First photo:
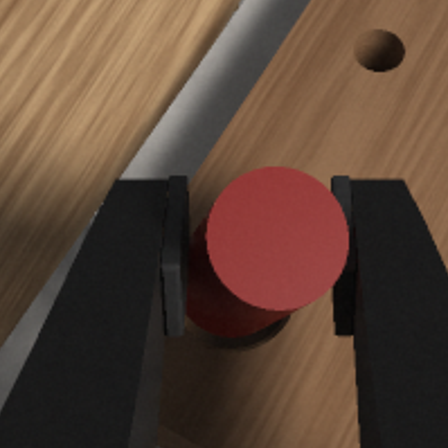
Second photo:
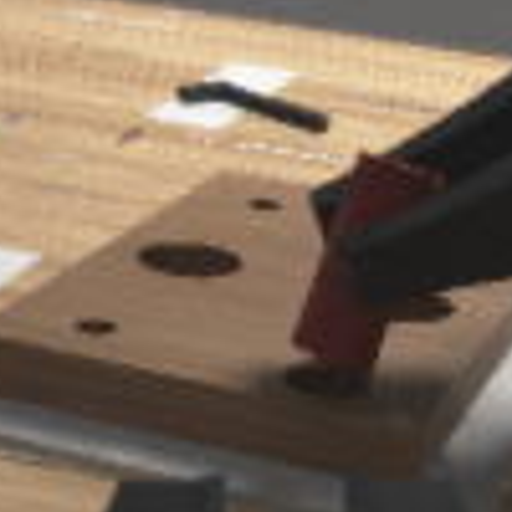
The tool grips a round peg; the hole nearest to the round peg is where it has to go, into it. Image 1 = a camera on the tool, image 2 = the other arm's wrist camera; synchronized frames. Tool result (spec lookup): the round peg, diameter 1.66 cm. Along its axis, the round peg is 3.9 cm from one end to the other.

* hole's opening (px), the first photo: (232, 290)
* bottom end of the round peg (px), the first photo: (231, 279)
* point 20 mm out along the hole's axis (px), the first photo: (228, 231)
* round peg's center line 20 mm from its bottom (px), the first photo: (252, 259)
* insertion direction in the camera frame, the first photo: [0.00, 0.53, 0.85]
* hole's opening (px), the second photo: (328, 378)
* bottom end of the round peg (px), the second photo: (331, 357)
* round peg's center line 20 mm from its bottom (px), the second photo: (367, 258)
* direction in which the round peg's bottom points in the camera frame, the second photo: [-0.34, 0.93, 0.14]
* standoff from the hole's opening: 4.4 mm
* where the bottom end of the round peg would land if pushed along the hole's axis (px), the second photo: (328, 378)
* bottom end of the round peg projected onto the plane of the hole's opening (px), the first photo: (232, 291)
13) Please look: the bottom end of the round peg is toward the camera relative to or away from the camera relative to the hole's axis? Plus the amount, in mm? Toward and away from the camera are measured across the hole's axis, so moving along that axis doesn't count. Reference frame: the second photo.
0.0 mm
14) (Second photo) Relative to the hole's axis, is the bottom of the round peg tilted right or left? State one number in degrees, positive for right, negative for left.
-13.6
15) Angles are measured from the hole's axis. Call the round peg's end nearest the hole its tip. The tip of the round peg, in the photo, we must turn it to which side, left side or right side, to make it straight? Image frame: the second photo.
right
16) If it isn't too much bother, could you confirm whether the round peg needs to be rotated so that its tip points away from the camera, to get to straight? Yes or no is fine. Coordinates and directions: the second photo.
Yes
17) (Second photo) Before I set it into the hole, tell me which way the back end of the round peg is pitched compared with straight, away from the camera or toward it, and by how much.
Away from the camera by 13.6°
